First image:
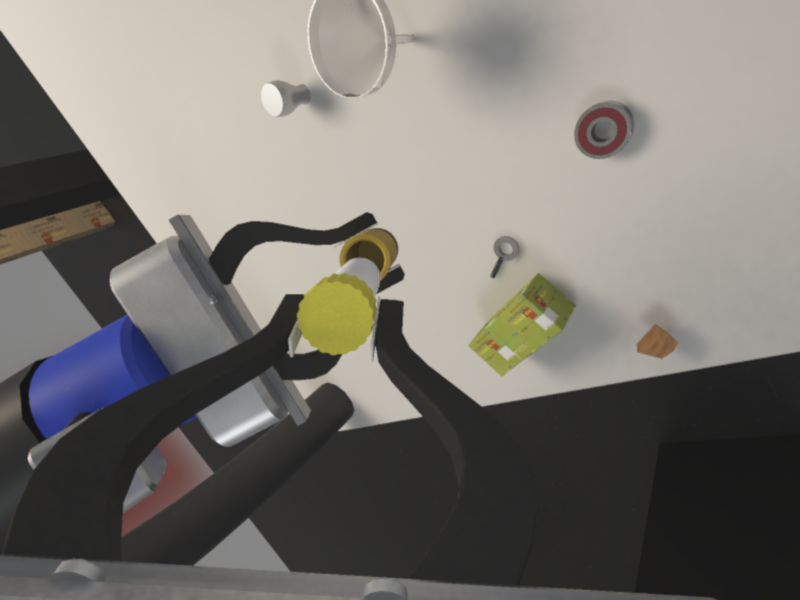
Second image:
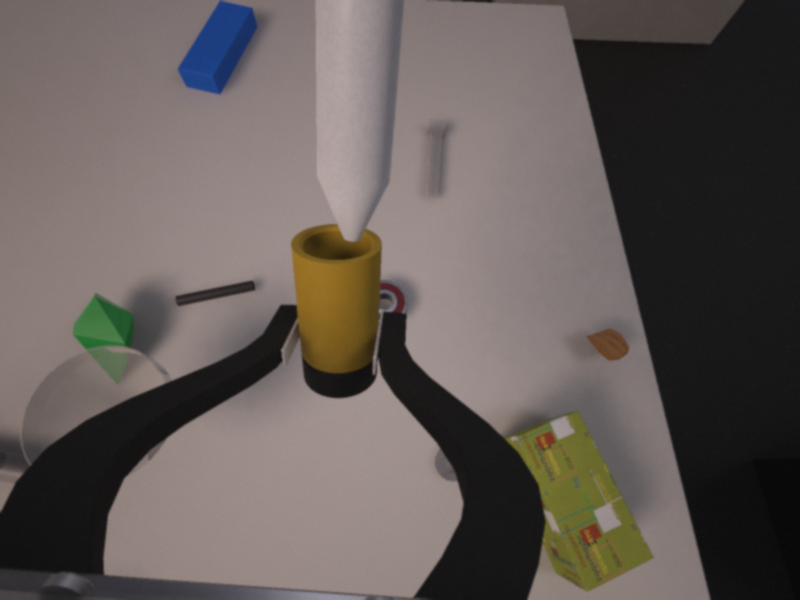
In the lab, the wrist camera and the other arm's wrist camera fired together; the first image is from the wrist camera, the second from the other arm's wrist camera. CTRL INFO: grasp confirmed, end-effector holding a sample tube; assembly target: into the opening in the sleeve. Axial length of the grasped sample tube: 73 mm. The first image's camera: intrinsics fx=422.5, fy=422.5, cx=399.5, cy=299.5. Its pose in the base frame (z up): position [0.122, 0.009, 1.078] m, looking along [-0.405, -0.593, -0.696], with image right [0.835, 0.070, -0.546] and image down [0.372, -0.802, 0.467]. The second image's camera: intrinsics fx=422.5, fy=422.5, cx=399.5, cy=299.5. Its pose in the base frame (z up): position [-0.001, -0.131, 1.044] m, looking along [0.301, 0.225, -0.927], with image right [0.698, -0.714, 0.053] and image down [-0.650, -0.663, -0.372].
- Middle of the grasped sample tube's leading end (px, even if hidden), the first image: [363, 271]
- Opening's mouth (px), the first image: [364, 260]
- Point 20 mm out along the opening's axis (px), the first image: [356, 267]
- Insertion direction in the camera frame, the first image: [0.08, -0.23, 0.97]
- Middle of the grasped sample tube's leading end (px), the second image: [352, 238]
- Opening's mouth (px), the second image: [337, 242]
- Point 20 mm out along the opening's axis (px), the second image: [334, 160]
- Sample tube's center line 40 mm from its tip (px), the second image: [358, 43]
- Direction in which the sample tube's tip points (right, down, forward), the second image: [-0.09, 0.86, 0.51]
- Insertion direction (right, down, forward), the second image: [-0.06, 0.83, 0.55]
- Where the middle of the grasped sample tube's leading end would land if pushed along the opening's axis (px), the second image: [352, 247]
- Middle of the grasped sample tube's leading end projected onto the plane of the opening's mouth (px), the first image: [364, 270]
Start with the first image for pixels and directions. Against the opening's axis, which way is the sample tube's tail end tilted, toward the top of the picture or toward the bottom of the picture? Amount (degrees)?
0°
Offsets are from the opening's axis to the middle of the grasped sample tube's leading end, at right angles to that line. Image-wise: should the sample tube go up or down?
Up
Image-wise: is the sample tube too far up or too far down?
Too far down
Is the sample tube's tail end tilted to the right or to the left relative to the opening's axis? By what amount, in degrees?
Right, 3°
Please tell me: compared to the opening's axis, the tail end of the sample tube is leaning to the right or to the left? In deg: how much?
Right, 3°
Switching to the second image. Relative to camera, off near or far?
Near
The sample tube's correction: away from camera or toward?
Away from the camera.
